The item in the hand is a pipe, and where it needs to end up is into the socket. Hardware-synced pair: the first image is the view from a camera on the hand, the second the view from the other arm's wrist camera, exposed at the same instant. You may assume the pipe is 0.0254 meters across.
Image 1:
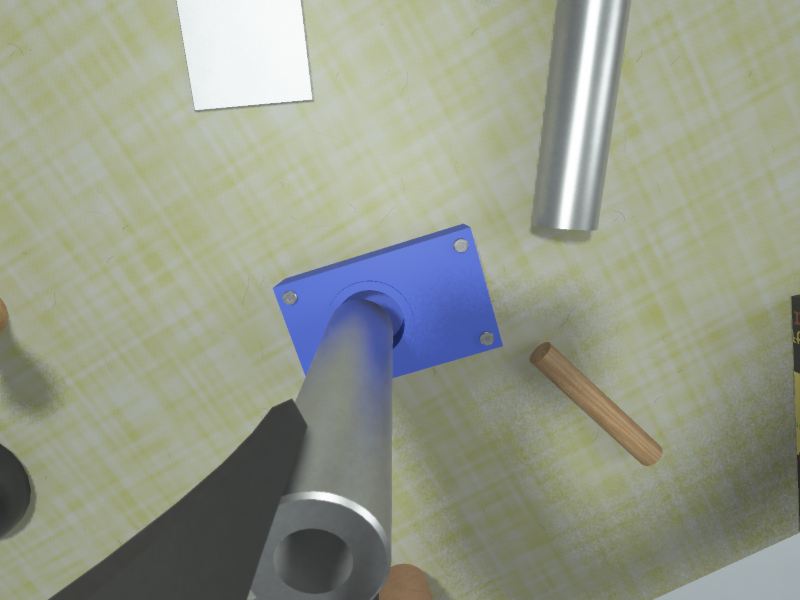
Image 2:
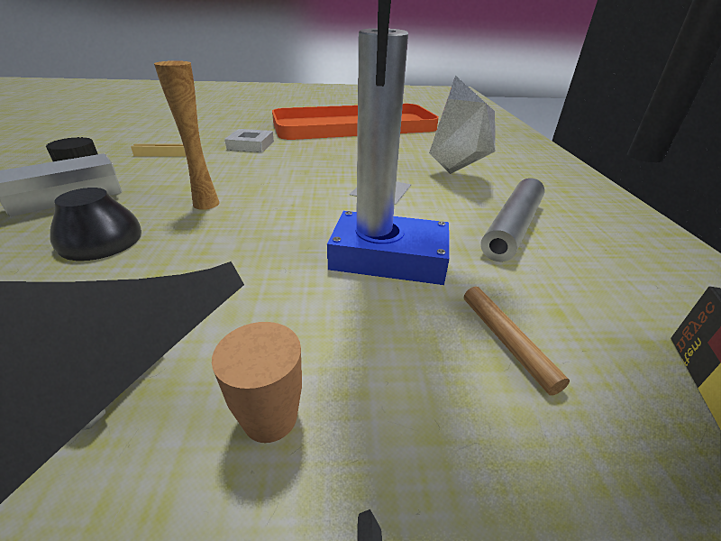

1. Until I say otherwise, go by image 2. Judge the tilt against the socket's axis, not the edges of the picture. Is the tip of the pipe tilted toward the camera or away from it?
away
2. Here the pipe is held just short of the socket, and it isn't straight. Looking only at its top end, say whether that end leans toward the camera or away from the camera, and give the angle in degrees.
Toward the camera, 3°
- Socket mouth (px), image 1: [370, 324]
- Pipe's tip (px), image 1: [360, 330]
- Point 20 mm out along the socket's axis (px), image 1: [366, 339]
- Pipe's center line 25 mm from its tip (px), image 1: [355, 354]
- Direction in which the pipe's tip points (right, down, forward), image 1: [-0.01, -0.26, 0.96]
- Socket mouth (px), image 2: [380, 229]
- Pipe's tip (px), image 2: [374, 226]
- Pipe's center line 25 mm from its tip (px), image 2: [375, 194]
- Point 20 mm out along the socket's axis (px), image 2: [381, 203]
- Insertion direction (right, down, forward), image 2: [-0.03, 0.81, 0.59]
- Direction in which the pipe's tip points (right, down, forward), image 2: [-0.02, 0.78, 0.62]
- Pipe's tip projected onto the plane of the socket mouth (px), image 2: [374, 229]
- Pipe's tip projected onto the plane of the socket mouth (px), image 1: [360, 328]
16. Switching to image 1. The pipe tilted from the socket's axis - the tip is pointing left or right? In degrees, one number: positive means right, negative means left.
-1
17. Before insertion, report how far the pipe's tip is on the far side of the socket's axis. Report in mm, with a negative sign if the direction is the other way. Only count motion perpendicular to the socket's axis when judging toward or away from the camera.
+2.8
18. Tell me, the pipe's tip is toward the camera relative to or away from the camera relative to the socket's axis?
Away
